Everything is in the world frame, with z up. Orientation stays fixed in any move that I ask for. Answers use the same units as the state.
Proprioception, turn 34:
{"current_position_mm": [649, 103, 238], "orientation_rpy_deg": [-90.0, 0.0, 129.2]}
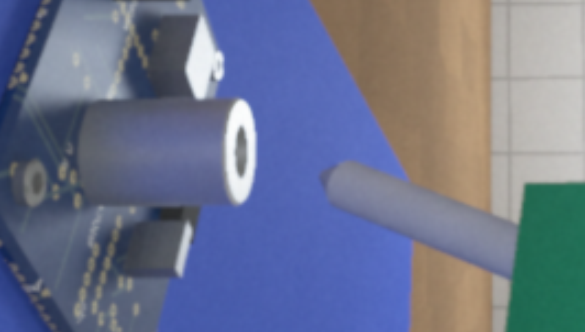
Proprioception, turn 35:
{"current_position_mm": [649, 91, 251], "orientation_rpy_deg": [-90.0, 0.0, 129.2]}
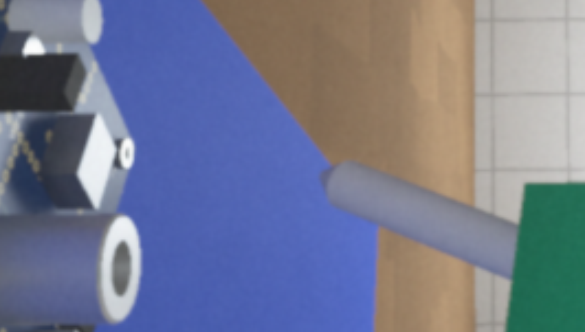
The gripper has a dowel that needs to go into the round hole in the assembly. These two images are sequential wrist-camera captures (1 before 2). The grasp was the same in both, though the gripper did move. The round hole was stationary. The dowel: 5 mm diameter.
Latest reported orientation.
[-90.0, 0.0, 129.2]

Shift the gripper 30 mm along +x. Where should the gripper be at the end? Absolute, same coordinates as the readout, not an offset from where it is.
[679, 91, 251]
